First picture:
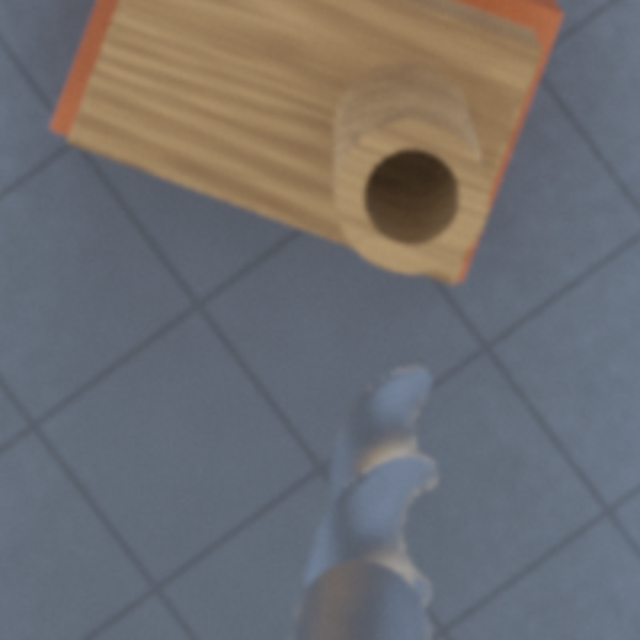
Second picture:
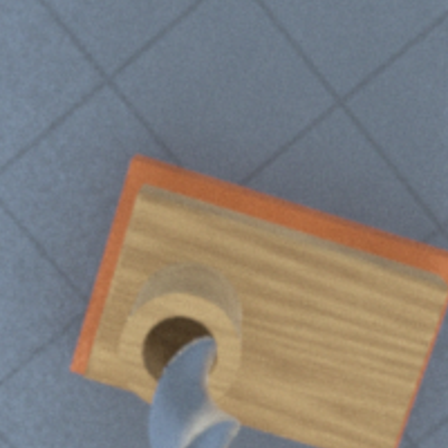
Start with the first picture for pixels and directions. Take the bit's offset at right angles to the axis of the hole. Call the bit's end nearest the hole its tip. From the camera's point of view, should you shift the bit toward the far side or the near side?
The near side
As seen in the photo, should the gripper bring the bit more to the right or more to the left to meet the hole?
It should bring it more to the right.
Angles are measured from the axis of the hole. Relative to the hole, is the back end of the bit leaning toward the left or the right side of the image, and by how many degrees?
Toward the left side, 3.9 degrees
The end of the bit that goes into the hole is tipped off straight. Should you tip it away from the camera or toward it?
toward
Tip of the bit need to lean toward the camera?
Yes
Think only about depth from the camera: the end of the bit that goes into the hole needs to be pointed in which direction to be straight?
Toward the camera
